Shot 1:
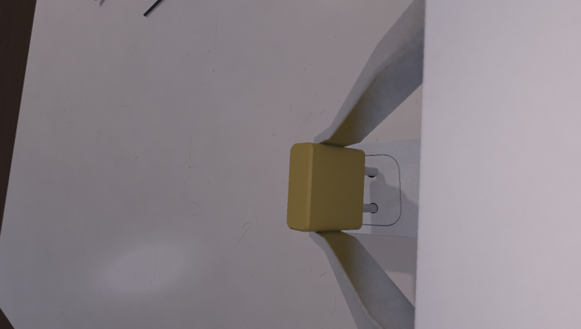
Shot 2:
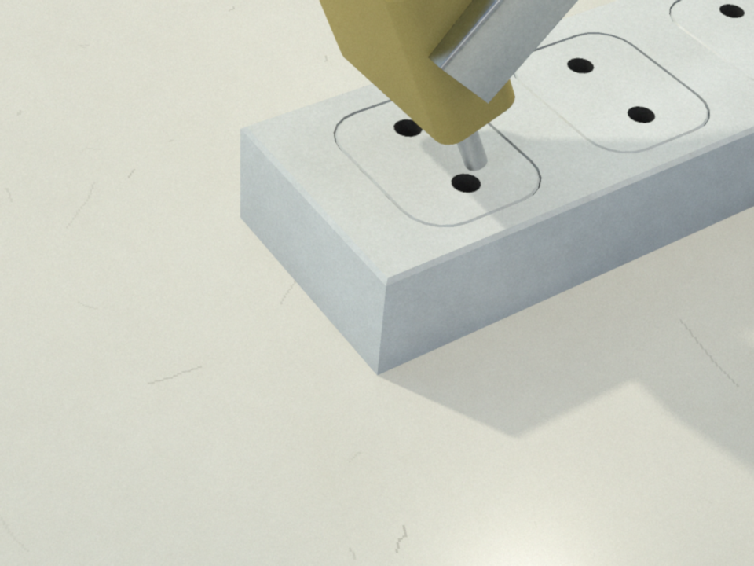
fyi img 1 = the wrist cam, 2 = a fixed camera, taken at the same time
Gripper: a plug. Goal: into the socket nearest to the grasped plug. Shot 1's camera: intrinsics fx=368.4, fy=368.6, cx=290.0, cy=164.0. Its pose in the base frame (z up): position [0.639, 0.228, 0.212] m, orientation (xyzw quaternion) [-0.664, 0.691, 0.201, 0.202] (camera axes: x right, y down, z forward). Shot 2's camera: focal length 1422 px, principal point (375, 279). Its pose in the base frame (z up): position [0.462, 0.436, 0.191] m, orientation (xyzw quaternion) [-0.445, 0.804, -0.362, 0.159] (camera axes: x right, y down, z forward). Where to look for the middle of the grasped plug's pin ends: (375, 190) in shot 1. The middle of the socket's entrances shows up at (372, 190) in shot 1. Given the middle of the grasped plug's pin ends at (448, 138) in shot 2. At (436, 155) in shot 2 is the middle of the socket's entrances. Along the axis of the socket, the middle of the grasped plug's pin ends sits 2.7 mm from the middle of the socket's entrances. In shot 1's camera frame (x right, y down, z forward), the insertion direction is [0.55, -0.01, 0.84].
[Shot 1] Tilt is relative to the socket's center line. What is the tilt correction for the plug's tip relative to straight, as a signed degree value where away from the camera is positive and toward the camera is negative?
+20°
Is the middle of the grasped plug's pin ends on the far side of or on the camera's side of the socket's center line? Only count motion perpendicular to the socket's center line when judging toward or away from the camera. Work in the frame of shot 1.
Camera's side
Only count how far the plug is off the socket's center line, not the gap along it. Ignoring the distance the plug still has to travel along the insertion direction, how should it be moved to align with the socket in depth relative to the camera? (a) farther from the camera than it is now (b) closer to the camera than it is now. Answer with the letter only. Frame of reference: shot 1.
a
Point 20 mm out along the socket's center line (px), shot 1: (357, 193)
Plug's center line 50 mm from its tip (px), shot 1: (299, 186)
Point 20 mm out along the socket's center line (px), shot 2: (447, 67)
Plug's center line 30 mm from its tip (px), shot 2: (405, 20)
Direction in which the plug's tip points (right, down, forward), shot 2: [0.29, 0.61, 0.74]
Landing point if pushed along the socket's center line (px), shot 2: (447, 149)
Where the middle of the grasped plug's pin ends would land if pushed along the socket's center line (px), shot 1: (377, 189)
